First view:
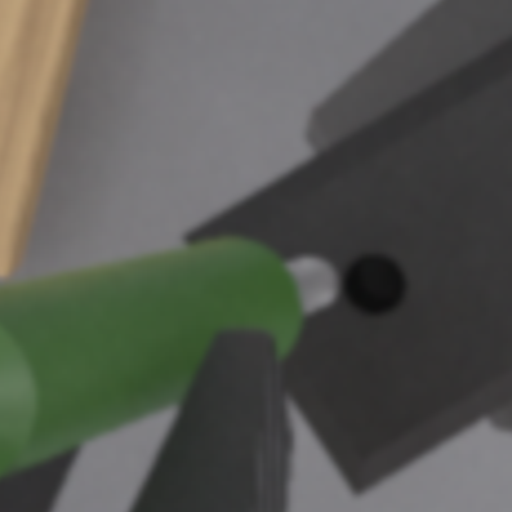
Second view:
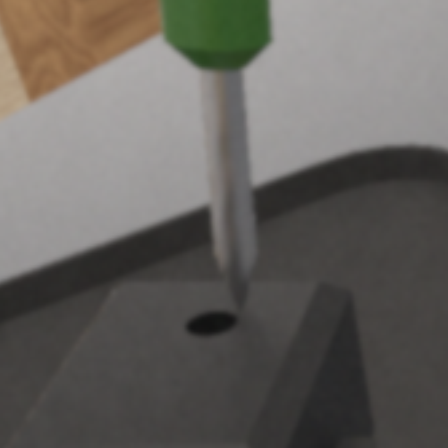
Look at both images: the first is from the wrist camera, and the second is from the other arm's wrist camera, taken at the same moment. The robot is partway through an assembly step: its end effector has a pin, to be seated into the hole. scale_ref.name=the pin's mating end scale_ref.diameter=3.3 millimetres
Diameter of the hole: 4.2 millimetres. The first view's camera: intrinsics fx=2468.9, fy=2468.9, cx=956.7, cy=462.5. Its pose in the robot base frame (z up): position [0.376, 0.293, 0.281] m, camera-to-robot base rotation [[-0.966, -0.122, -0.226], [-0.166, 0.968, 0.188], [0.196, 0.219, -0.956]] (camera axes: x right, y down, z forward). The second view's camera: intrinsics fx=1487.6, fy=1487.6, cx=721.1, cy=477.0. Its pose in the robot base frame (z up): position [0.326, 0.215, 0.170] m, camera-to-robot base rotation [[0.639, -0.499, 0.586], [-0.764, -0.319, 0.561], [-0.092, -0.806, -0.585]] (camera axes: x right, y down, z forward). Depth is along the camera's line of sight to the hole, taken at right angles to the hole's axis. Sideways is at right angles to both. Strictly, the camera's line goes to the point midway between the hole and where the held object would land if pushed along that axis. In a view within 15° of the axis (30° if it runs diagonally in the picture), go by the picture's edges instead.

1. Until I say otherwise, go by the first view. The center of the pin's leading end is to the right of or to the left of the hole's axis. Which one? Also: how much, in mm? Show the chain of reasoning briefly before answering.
Tip at (331, 277), hole at (374, 284)
Gap along the axis ≈ 0.2 mm
Pushed straight in, it lands at (331, 277)
Its miss has a component of 42.4 px to the left
Scale that way ≈ 15.32 px/mm
Offset = 42.4 / 15.32 = 2.8 mm
Final answer: 2.8 mm left

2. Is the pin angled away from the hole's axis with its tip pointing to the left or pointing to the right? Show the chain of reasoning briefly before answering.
Tip at (331, 277)
50 mm back along its center line: (54, 361)
If it were straight, that would be at (229, 349)
The difference has a component of 177.1 px to the left
At about 22.17 px/mm, that's 177.1 / 22.17 = 8.0 mm
Its rear end leans asin(8.0 / 50) = 9° that way, so its tip points to the right
Final answer: right

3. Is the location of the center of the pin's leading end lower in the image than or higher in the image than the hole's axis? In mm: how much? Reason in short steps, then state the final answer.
Tip at (331, 277), hole at (374, 284)
Gap along the axis ≈ 0.2 mm
Pushed straight in, it lands at (331, 277)
Its miss has a component of 7.8 px toward the top of the picture
Scale that way ≈ 14.96 px/mm
Offset = 7.8 / 14.96 = 0.5 mm
Final answer: 0.5 mm higher

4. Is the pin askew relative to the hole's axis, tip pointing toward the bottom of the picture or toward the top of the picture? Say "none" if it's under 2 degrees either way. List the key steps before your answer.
Tip at (331, 277)
50 mm back along its center line: (54, 361)
If it were straight, that would be at (229, 349)
The difference has a component of 10.7 px toward the bottom of the picture
At about 21.29 px/mm, that's 10.7 / 21.29 = 0.5 mm
Its rear end leans asin(0.5 / 50) = 1° that way, so its tip points toward the top of the picture
Final answer: none
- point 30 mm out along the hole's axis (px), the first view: (331, 323)
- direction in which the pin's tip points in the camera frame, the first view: [0.01, -0.15, 0.99]
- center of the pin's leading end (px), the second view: (240, 308)
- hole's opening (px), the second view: (211, 323)
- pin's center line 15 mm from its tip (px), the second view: (225, 129)
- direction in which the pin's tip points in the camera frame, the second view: [-0.07, 0.88, 0.47]
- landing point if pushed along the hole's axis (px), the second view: (241, 310)

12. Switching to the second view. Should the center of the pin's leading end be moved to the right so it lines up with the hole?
no

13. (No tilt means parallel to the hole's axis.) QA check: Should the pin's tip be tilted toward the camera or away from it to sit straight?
The tip should be tilted 6° away from the camera.

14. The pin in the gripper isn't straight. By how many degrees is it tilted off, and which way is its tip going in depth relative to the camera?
6°, tip toward the camera
